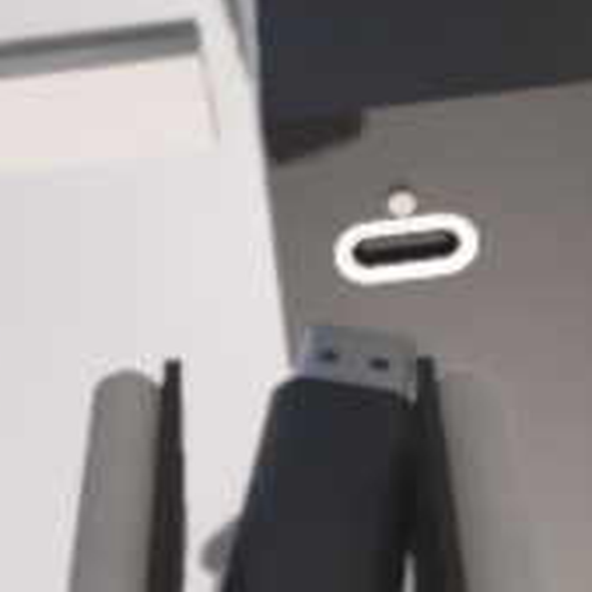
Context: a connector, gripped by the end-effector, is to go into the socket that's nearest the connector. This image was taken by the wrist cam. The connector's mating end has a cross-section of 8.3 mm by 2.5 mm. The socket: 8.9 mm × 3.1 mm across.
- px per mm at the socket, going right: 12.6
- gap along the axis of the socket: 8 mm
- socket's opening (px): (406, 248)
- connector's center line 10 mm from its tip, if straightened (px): (375, 451)
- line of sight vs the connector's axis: 44.0°
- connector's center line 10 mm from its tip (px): (339, 452)
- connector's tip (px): (360, 339)
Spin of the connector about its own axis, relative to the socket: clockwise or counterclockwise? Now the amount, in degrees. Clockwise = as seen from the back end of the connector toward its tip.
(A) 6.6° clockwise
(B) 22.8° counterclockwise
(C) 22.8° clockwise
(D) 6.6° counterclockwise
A
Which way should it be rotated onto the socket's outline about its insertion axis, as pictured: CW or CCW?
CCW
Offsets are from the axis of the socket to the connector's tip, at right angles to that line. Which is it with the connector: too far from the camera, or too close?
Too far from the camera, 1 mm.
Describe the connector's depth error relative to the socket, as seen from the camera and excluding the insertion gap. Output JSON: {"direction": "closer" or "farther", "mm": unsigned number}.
{"direction": "farther", "mm": 1}
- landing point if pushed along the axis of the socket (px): (351, 266)
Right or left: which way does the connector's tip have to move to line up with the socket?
right
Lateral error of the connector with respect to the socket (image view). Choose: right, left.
Left
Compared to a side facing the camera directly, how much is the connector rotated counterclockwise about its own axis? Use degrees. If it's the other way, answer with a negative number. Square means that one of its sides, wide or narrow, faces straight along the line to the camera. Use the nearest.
7.5
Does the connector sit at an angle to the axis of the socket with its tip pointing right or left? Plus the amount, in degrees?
13.8° right
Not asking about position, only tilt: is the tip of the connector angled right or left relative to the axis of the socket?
right
